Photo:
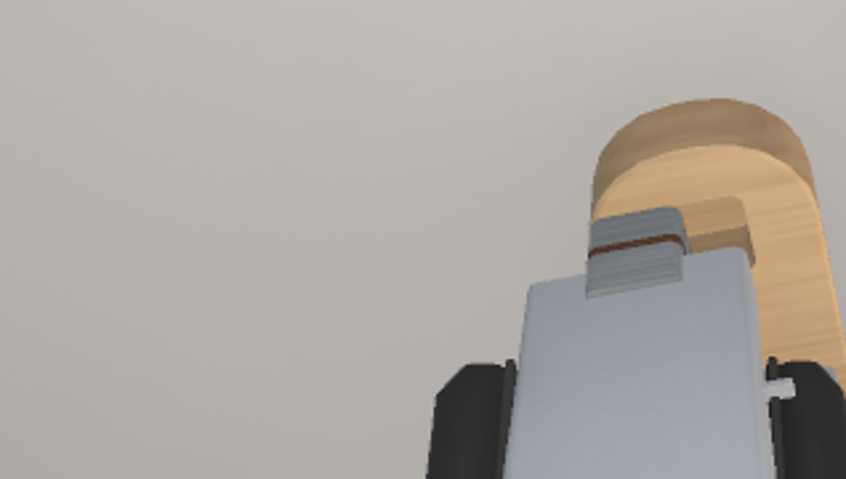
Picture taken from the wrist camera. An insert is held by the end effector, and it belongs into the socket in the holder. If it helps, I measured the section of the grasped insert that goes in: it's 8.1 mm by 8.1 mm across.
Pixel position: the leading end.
[643, 246]
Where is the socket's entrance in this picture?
[702, 240]
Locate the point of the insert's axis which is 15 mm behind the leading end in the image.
[641, 379]
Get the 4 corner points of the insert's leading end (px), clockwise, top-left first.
[590, 219], [677, 203], [695, 273], [610, 288]
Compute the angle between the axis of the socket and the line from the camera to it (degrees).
40 degrees
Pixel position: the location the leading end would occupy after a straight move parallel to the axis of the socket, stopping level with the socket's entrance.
[643, 241]
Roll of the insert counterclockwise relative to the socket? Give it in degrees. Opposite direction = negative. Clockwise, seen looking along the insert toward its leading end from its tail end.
0
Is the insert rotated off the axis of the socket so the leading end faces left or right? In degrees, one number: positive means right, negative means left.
0
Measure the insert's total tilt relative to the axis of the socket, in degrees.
0 degrees
